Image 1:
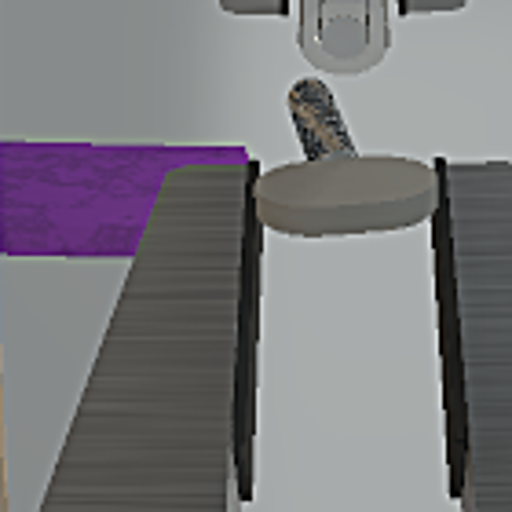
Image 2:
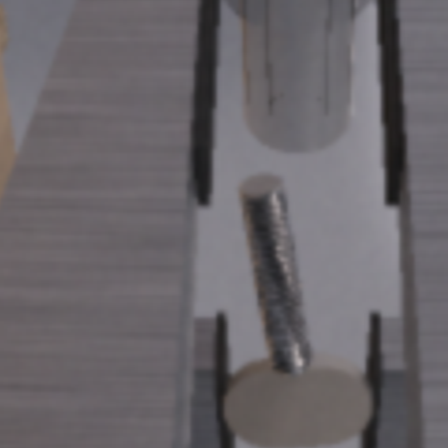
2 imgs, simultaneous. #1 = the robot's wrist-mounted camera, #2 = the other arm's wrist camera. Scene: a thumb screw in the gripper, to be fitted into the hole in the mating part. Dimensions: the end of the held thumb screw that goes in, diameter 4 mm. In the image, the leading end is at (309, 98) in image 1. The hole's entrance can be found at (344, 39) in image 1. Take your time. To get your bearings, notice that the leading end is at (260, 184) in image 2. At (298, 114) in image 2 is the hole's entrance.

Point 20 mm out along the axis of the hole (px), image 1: (346, 181)
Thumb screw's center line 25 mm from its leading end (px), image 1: (349, 204)
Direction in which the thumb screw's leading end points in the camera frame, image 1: [-0.15, -0.26, 0.95]
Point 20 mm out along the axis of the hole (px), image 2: (298, 267)
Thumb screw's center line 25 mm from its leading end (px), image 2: (300, 416)
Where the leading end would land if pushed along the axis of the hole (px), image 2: (258, 113)
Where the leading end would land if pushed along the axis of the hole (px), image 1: (310, 41)
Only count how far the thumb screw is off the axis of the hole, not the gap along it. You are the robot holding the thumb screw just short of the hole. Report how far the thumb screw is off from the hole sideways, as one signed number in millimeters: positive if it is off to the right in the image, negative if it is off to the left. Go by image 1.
-3.2 mm
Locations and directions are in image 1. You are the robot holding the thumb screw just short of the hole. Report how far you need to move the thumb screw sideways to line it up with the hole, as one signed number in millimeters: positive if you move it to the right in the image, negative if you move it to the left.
+3.2 mm
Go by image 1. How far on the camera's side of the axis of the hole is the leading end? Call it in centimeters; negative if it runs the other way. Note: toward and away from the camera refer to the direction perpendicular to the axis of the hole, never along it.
-0.02
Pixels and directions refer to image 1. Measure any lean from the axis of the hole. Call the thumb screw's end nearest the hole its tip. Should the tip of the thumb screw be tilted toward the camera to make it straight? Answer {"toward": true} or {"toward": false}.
{"toward": true}
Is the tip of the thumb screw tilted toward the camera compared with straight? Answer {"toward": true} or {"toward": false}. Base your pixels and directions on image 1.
{"toward": false}
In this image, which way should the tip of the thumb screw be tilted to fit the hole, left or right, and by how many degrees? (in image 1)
Right, 7 degrees
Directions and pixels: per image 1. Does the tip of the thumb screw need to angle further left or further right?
Further right
